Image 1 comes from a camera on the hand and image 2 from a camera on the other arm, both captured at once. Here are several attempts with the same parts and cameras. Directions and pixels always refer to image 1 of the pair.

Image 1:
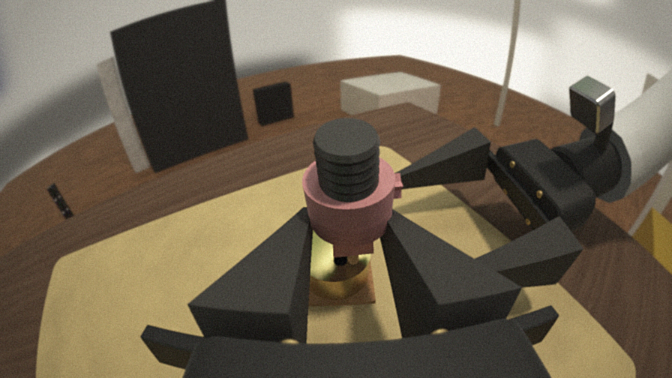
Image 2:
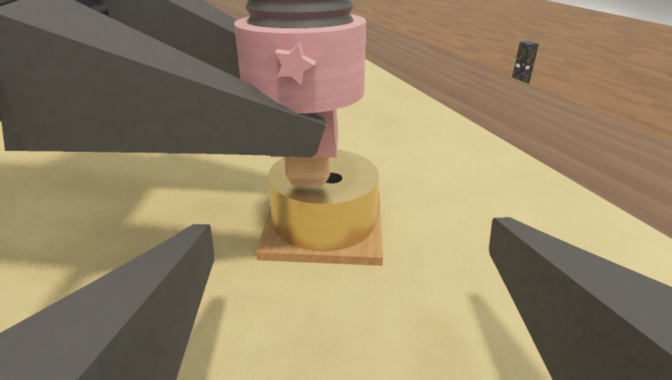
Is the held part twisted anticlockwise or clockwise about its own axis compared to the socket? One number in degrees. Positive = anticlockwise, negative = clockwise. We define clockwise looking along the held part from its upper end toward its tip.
1
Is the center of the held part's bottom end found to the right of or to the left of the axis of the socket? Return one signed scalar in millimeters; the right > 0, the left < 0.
7.4

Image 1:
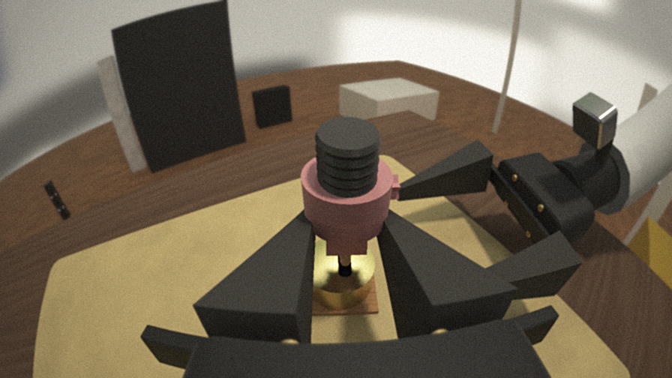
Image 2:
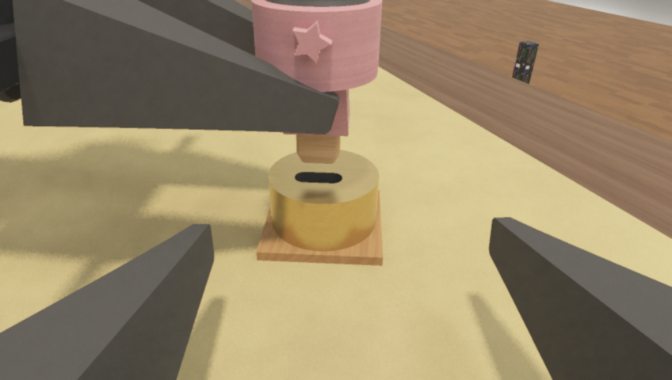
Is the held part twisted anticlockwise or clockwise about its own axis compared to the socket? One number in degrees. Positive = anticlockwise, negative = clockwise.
0
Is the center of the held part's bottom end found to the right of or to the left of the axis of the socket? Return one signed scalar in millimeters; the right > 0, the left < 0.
0.0

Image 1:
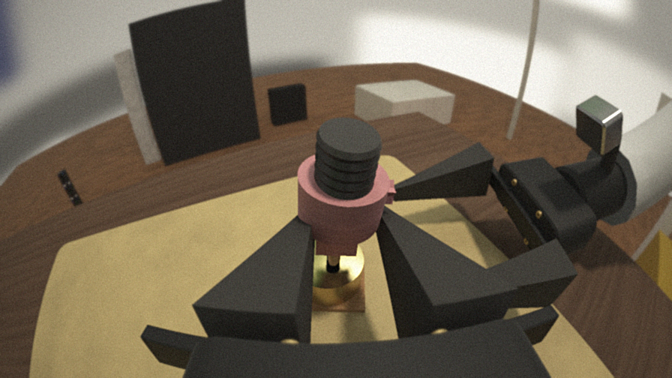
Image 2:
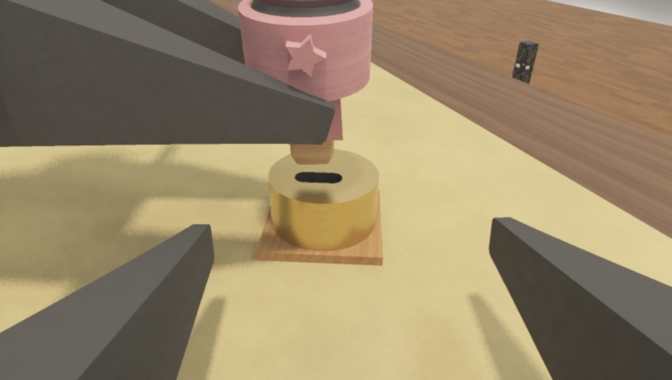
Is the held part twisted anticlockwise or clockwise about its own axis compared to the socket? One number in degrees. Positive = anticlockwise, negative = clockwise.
4
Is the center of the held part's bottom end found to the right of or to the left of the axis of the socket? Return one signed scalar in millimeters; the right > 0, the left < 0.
-0.1

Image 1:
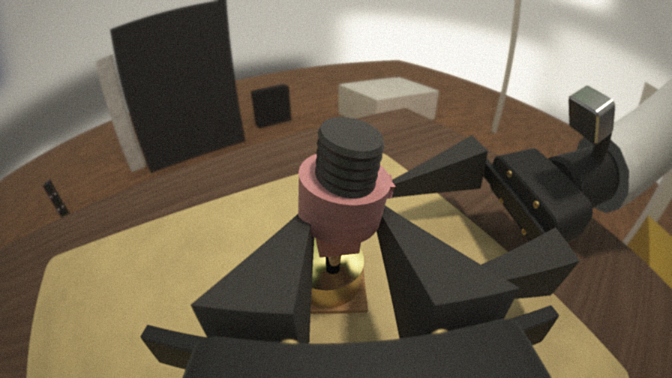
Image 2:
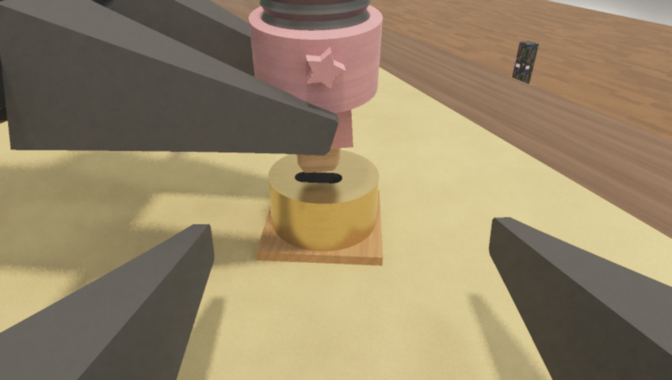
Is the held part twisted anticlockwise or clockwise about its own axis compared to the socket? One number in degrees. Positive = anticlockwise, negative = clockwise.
11
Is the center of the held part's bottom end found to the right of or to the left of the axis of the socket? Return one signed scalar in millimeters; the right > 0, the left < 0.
-0.1
